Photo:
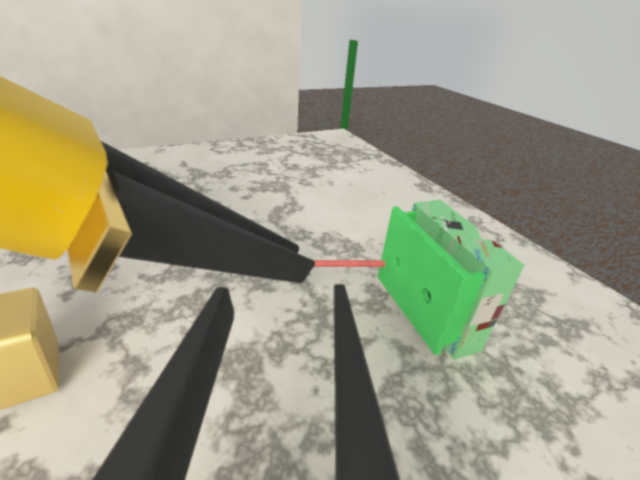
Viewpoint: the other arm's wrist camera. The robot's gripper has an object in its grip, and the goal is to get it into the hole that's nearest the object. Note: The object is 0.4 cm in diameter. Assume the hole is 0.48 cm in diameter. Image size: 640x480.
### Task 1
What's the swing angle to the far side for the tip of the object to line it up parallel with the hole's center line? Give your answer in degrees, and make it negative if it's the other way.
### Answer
11
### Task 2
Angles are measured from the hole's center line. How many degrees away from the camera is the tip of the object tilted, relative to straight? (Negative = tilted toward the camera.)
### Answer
-11°
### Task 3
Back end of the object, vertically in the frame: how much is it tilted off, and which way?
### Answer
10°, up
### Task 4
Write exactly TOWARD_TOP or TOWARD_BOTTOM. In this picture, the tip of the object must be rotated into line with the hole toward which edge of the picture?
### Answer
TOWARD_TOP
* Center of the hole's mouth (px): (397,262)
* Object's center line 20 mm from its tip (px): (349,263)
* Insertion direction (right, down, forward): [0.94, -0.14, 0.32]
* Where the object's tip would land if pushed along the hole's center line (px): (397,261)
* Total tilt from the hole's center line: 15°
